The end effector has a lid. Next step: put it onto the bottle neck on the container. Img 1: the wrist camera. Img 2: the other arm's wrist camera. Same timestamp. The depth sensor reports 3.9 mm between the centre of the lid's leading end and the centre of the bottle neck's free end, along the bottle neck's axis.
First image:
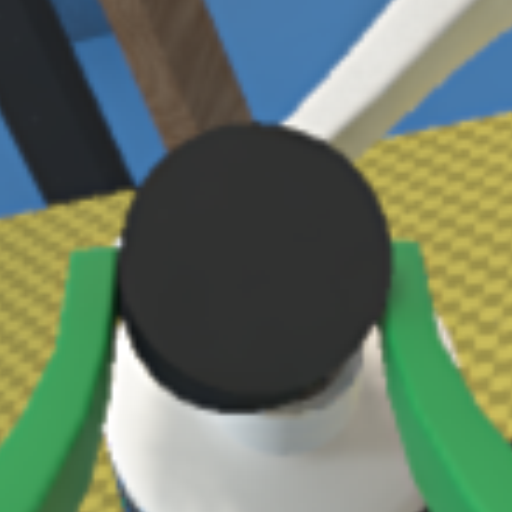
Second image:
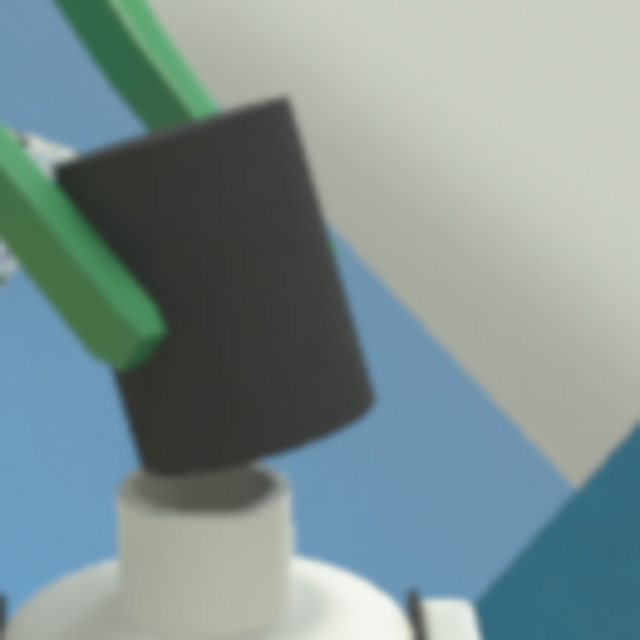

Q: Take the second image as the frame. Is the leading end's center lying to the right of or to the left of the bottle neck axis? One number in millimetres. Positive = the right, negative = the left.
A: 4.7

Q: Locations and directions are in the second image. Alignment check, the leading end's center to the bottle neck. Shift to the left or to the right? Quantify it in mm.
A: Left, 4.7 mm

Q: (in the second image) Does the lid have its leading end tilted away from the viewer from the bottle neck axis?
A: No

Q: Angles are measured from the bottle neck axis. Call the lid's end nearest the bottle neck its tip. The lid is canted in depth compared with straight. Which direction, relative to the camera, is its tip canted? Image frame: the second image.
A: Toward the camera

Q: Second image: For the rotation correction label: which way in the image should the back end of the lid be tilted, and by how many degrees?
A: Right, 15°

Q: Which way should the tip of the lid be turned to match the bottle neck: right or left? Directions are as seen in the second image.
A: Left

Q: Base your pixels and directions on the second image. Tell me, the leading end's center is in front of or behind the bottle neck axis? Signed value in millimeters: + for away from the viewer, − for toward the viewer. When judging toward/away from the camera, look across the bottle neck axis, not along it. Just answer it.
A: 1.6

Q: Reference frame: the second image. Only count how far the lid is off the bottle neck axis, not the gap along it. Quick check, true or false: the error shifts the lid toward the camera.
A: False
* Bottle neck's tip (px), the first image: x=283, y=341
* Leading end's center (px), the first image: x=236, y=298
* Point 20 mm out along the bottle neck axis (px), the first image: x=285, y=248
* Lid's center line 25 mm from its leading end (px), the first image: x=255, y=259
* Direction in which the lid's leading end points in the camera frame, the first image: [-0.05, 0.15, 0.99]
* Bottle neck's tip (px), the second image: x=203, y=485
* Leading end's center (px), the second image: x=258, y=434
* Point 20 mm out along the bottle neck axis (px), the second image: x=199, y=254
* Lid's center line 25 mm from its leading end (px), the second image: x=175, y=150
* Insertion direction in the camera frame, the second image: [0.02, 0.98, 0.21]
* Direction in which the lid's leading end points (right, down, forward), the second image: [0.28, 0.96, 0.07]
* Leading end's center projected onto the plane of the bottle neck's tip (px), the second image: x=258, y=477
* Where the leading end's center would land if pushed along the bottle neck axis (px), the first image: x=237, y=315

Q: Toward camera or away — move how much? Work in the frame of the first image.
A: 2.6 mm toward the camera.

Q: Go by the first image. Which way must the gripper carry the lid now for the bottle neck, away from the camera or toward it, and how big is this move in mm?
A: Toward the camera, 2.6 mm.
